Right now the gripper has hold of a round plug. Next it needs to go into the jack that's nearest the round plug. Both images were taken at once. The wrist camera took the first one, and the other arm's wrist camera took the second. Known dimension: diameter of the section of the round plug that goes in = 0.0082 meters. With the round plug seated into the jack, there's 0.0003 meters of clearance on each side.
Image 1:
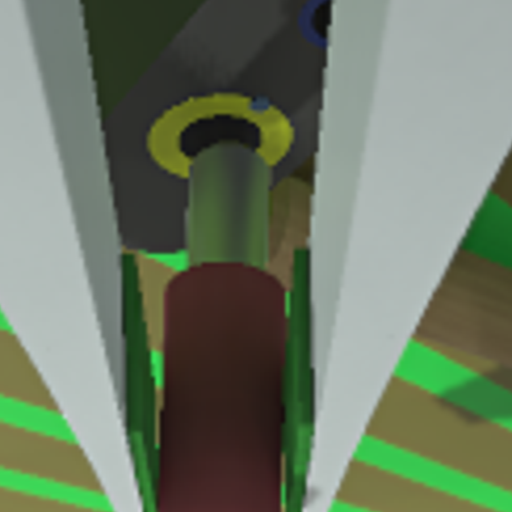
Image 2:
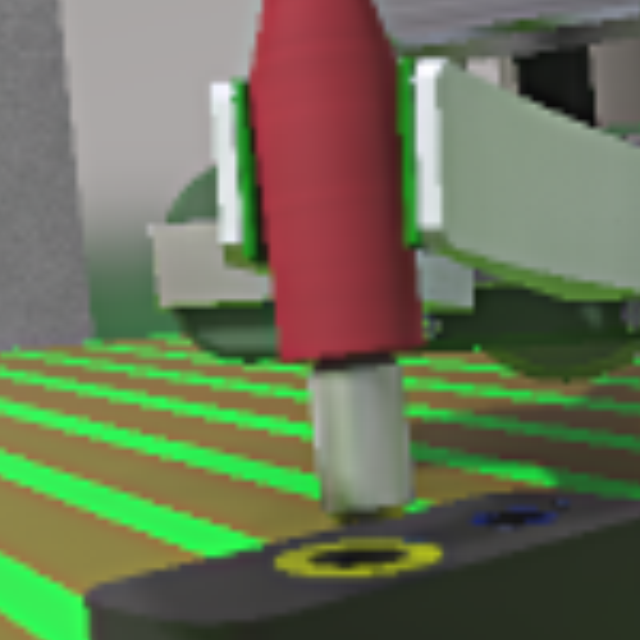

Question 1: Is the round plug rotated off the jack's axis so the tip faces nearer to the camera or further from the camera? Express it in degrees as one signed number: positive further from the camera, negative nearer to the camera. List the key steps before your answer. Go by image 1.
If it were straight, the round plug would be seen about 61° from end-on
It's seen about 55° from end-on
Its tail end leans 61 - 55 = 6° nearer to the camera, so its tip points further from the camera
Answer: 6
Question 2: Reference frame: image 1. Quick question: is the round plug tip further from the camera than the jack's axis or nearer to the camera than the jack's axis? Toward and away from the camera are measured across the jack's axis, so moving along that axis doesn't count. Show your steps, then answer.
Image 1: tip at (229, 161), jack at (220, 140)
Image 2: tip at (370, 519), jack at (358, 557)
Let g be the gap along the axis, d the offset away from image 1's camera, and s the offset to the right in image 1
s ≈ 0.9 mm
In image 1 it looks 1.8 mm out along the axis: 0.87 g + 0.49 d = 1.8
In image 2 it looks 3.2 mm out along the axis: 0.98 g - 0.2 d - 0.04 s = 3.2
Solving: g = 3.0 mm, d = -1.6 mm
Answer: nearer
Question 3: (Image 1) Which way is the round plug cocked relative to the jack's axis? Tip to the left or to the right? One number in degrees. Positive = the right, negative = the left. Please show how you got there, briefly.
Tip at (229, 161)
30 mm back along its center line: (221, 456)
If it were straight, that would be at (244, 467)
The difference has a component of 22.2 px to the left
At about 9.89 px/mm, that's 22.2 / 9.89 = 2.2 mm
Its tail end leans asin(2.2 / 30) = 4° that way, so its tip points to the right
Answer: 4
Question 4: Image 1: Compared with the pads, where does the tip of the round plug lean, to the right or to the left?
right
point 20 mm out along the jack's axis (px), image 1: (229, 343)
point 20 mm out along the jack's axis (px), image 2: (345, 320)
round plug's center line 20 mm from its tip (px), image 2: (345, 283)
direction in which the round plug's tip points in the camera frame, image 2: [0.11, 0.98, 0.17]
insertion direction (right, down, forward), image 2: [0.06, 0.96, 0.29]
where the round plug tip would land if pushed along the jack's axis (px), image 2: (372, 553)
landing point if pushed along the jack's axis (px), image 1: (228, 129)
